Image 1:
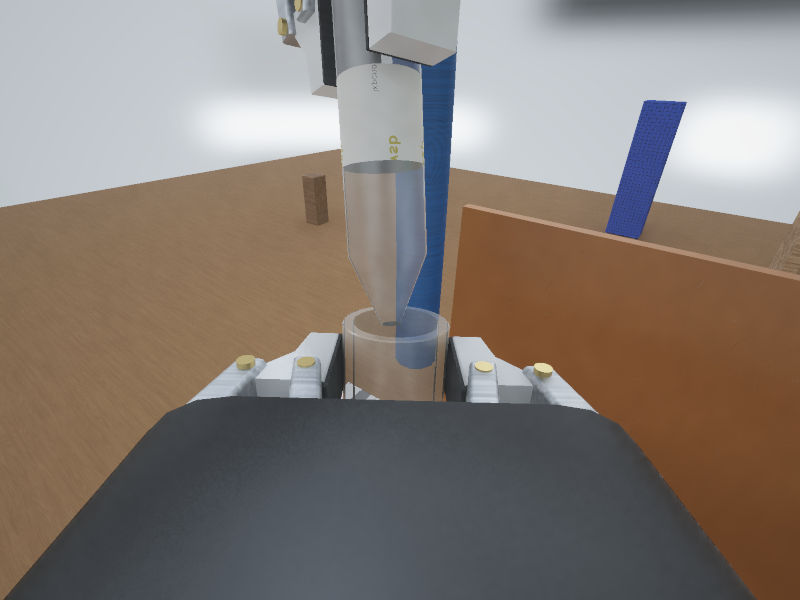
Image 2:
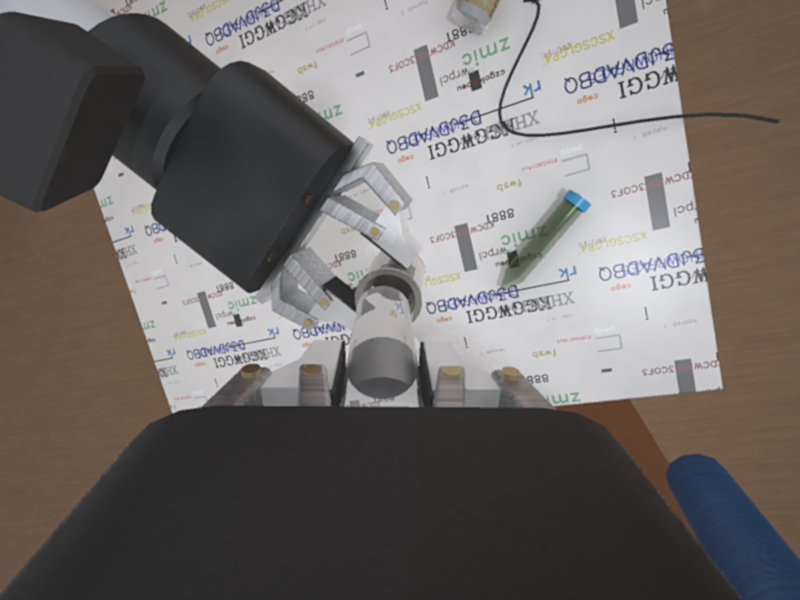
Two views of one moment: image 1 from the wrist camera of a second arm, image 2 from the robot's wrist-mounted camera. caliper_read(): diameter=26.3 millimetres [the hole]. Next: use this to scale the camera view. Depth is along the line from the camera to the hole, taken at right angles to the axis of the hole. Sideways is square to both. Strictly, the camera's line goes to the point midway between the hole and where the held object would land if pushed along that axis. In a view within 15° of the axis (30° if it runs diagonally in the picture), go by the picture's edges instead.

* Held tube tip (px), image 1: (390, 323)
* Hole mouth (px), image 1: (396, 321)
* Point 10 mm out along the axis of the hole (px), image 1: (397, 289)
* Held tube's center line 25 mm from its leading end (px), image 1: (386, 238)
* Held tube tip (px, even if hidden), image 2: (383, 294)
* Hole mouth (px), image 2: (388, 300)
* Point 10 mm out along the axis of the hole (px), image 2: (385, 308)
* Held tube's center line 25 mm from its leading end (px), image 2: (383, 315)
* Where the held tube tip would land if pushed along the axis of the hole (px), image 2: (383, 293)
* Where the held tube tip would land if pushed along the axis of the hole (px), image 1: (390, 325)
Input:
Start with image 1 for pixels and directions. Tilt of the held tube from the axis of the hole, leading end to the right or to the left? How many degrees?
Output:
4° right
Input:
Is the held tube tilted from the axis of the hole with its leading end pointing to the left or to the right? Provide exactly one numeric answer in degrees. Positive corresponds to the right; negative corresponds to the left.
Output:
4
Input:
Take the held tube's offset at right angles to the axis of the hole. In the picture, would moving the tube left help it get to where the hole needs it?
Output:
No
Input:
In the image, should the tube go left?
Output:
No
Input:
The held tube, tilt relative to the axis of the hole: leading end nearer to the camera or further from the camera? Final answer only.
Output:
Nearer
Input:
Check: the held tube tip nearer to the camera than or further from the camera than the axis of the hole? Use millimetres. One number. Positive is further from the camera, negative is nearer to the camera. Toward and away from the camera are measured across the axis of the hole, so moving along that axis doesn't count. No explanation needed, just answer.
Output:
-3.8
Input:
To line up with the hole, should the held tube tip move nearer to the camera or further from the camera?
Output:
Further
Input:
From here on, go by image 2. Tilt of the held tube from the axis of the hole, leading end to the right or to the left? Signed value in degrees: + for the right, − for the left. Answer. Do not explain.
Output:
-8
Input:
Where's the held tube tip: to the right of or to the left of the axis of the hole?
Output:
Left
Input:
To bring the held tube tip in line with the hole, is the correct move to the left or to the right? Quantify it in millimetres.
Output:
3.3 mm right
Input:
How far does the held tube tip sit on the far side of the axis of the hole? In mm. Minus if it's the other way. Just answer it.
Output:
-2.5
